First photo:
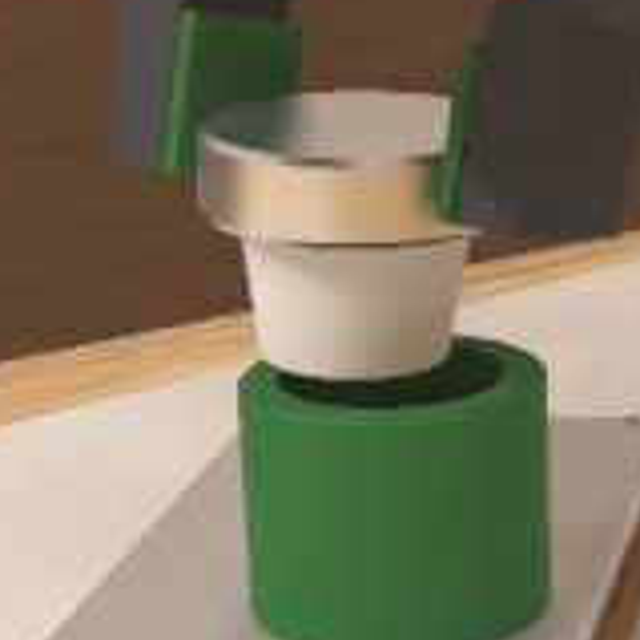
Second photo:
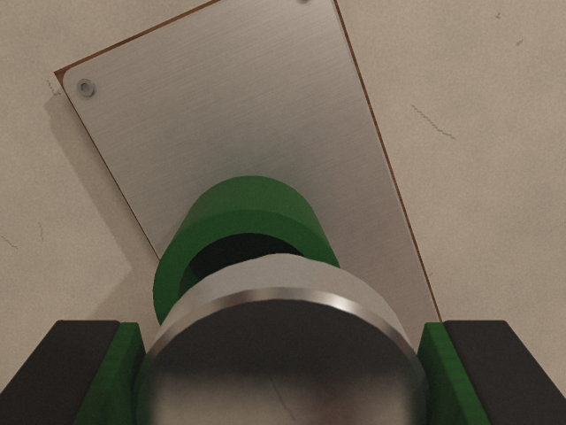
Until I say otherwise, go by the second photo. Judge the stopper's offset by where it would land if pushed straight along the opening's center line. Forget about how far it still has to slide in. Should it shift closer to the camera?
Yes

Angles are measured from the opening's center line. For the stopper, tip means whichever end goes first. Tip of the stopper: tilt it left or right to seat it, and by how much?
Left by 3°

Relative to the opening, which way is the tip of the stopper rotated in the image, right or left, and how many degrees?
Right, 3 degrees

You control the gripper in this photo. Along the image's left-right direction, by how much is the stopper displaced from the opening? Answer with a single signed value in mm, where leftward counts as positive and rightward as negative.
-6.3 mm

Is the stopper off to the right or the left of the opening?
It's off to the right.

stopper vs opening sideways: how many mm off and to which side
6.3 mm, right
